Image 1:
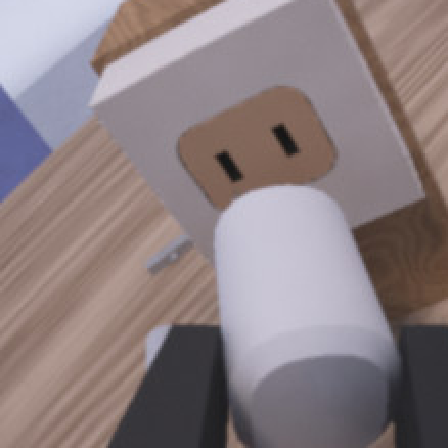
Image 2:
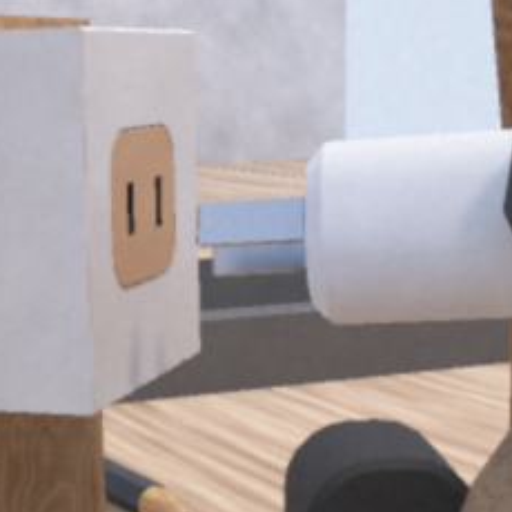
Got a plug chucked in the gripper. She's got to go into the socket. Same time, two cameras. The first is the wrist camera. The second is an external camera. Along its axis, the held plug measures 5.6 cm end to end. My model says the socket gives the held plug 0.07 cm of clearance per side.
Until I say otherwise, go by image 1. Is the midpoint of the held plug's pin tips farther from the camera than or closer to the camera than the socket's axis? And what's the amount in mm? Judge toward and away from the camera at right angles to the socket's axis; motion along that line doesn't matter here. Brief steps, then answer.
Image 1: tip at (269, 199), socket at (257, 153)
Image 2: tip at (205, 240), socket at (144, 204)
Let g be the gap along the axis, d the offset away from image 1's camera, and s the offset to the right in image 1
s ≈ 2.0 mm
In image 1 it looks 8.9 mm out along the axis: 0.52 g + 0.86 d - 0.01 s = 8.9
In image 2 it looks 8.9 mm out along the axis: 0.94 g - 0.12 d + 0.31 s = 8.9
Solving: g = 9.4 mm, d = 4.7 mm
Final answer: Farther, 4.7 mm
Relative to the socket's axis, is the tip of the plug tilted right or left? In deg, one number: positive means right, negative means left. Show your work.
Tip at (269, 199)
50 mm back along its center line: (312, 384)
If it were straight, that would be at (281, 410)
The difference has a component of 31.5 px right
At about 7.4 px/mm, that's 31.5 / 7.4 = 4.3 mm
Its rear end leans asin(4.3 / 50) = 5° that way, so its tip points left
Final answer: -5
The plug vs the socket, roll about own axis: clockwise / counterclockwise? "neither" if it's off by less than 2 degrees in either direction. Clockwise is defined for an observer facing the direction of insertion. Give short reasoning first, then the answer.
Across its tip, its midline runs from (232, 203) to (306, 196)
Matched to the socket, that would run from (237, 216) to (302, 182)
So it's rolled about 26° clockwise
Final answer: Clockwise
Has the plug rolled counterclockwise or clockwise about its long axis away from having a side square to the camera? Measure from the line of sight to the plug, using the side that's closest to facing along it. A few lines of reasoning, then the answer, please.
Across its tip, its midline runs from (232, 203) to (306, 196)
Square to the camera, that would run from (233, 208) to (305, 191)
So it's rolled about 9° clockwise
Final answer: Clockwise
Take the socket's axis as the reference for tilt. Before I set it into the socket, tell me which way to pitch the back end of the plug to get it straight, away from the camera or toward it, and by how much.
Away from the camera by 5°
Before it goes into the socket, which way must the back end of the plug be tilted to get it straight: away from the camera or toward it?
The back end must be tilted 5° away from the camera.
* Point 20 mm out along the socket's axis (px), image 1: (259, 212)
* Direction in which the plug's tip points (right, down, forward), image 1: [-0.16, -0.54, 0.82]
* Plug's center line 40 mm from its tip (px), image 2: (484, 225)
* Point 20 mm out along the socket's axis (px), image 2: (275, 204)
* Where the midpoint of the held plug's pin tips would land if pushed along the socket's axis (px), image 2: (145, 239)
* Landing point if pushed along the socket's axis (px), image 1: (268, 173)
